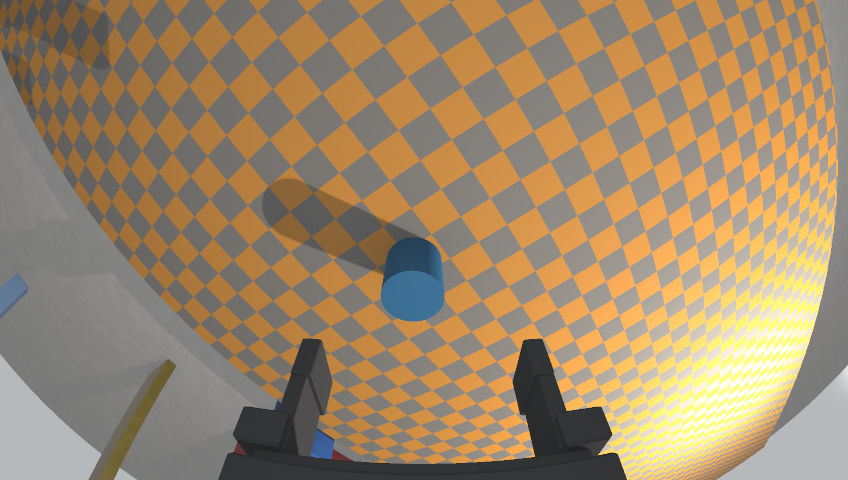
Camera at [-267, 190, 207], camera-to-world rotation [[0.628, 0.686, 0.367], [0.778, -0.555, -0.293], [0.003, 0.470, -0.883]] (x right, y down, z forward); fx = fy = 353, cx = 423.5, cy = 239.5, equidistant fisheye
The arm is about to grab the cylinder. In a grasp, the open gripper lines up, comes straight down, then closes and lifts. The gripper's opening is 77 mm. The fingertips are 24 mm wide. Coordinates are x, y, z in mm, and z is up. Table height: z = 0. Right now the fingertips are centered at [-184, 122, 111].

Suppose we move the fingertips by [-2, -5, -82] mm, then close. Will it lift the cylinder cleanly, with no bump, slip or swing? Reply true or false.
true

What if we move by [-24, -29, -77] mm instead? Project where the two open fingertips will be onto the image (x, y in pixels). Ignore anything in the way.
[295, 261] and [424, 263]

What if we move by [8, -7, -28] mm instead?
[341, 334] and [500, 334]

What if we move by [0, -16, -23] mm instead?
[316, 339] and [478, 341]

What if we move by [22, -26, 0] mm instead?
[326, 407] and [490, 409]

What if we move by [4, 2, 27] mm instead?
[326, 420] and [541, 418]

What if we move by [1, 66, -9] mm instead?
[459, 266] and [644, 263]
